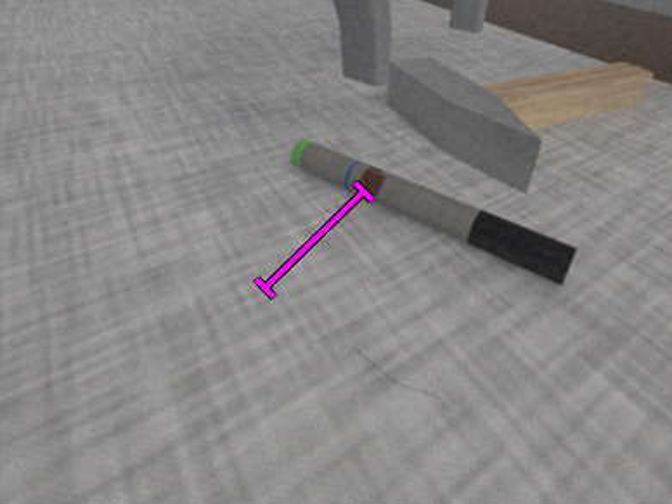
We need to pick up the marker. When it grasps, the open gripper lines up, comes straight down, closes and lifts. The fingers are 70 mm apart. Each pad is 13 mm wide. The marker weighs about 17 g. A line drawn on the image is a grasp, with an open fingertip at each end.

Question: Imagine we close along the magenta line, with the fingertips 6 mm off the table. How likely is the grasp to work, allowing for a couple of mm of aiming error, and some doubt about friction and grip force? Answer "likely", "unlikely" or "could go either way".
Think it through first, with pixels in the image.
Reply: Open fingertips: (264, 287) and (363, 191)
Way in: a finger hits the marker at (358, 163).
Answer: unlikely
